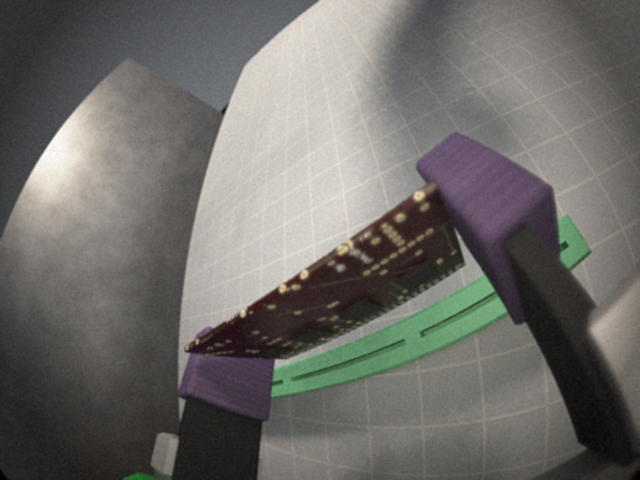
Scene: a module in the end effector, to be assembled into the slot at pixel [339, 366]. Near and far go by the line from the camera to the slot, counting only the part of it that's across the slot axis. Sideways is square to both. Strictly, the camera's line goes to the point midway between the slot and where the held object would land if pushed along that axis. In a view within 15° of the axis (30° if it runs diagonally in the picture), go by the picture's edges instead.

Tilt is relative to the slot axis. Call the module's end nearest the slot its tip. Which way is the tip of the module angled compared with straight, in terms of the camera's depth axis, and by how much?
Away from the camera, 4°
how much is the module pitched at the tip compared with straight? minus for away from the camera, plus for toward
-4°
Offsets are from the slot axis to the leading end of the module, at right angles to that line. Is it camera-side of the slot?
Yes.
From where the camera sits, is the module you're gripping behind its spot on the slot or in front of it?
In front
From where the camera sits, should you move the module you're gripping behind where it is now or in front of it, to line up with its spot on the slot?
Behind
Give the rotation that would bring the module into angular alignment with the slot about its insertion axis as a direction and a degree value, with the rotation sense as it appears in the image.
clockwise 3 deg
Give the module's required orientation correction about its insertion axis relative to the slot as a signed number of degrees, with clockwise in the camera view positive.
3°
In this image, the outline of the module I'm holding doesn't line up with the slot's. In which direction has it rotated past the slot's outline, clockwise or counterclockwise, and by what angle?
Counterclockwise, 3°.
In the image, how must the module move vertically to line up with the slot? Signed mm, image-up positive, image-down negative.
-14.3 mm
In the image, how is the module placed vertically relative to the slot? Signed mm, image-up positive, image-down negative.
+14.3 mm
